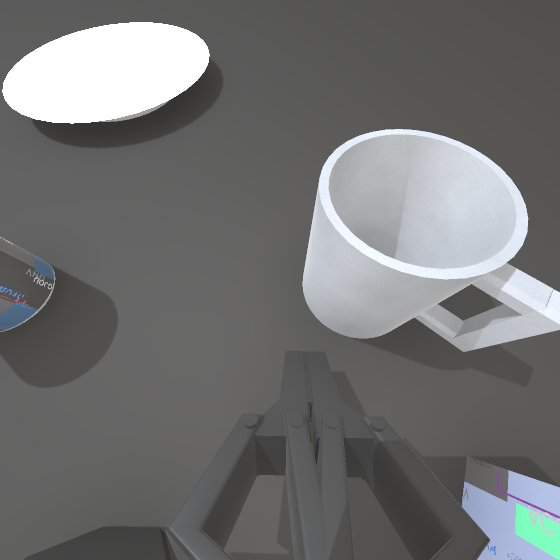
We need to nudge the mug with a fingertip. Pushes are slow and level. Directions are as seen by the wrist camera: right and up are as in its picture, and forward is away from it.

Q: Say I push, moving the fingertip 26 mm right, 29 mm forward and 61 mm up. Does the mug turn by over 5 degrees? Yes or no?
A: Yes

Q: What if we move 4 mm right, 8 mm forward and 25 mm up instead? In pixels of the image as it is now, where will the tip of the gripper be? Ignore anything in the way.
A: (310, 316)

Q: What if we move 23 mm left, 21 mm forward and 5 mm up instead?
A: (260, 346)

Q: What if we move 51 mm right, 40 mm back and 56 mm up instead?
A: (472, 243)

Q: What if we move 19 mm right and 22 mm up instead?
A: (342, 323)
